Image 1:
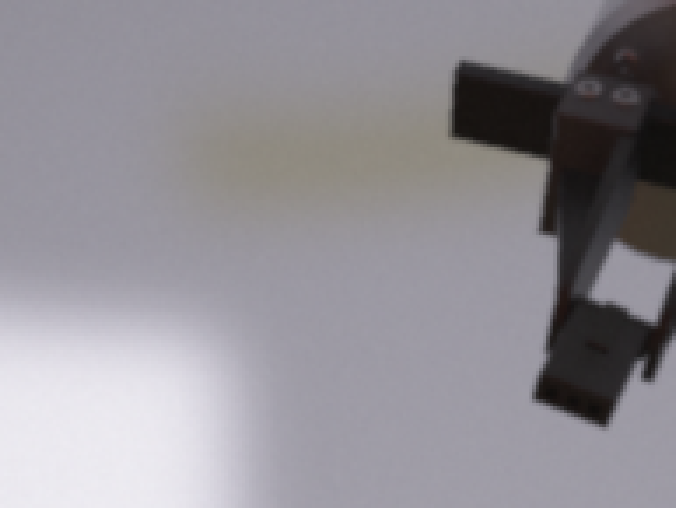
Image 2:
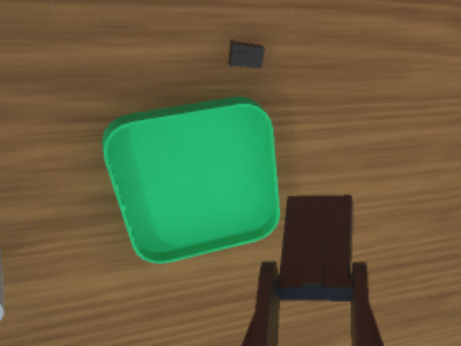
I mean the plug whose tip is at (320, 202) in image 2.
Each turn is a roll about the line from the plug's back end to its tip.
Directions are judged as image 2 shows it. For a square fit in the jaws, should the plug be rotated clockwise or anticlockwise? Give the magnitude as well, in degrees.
5.7° clockwise
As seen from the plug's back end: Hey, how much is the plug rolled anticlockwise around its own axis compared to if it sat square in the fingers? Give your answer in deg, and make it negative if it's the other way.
5.7
